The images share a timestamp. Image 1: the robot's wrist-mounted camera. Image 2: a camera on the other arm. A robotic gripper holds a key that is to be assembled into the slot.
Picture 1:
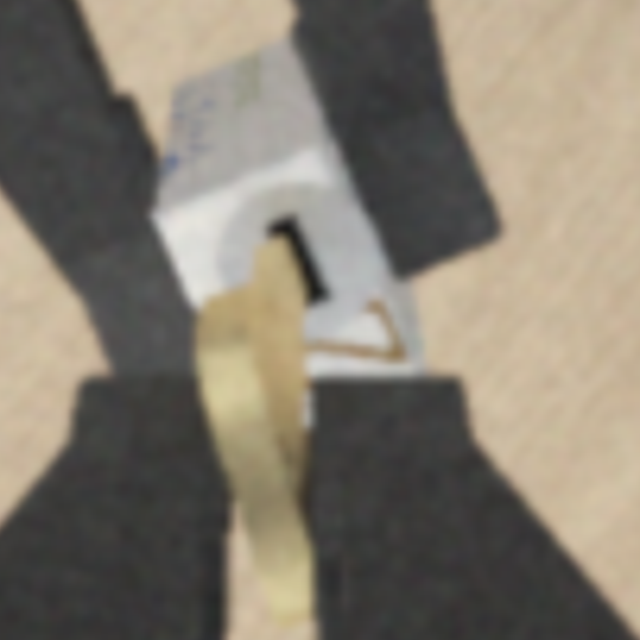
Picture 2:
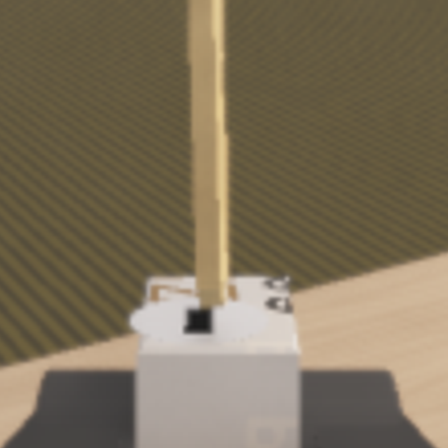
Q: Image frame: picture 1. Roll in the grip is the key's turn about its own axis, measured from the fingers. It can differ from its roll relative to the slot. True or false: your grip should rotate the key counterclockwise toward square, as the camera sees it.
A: False

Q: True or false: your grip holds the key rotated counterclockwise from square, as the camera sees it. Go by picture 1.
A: True

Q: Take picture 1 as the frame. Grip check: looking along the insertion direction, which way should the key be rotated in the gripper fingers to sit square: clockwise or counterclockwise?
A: Clockwise

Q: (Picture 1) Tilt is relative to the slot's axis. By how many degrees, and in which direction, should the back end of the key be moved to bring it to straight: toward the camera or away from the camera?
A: 7°, away from the camera

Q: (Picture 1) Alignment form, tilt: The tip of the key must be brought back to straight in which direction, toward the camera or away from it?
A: The tip must be brought back 7° toward the camera.

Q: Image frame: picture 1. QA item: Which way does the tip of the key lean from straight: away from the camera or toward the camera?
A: The tip leans 7° away from the camera.

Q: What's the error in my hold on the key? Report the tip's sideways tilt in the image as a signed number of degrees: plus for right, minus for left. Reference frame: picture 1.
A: 2°

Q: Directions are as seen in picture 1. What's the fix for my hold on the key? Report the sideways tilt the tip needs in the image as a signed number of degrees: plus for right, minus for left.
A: -2°

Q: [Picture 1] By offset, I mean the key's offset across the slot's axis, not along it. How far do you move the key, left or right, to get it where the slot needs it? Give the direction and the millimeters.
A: 1 mm right

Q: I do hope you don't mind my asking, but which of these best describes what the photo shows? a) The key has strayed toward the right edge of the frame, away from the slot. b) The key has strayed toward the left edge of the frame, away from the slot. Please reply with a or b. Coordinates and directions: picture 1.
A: b

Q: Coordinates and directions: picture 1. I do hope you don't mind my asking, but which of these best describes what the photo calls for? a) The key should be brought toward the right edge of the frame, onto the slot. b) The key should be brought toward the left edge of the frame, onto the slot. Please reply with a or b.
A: a
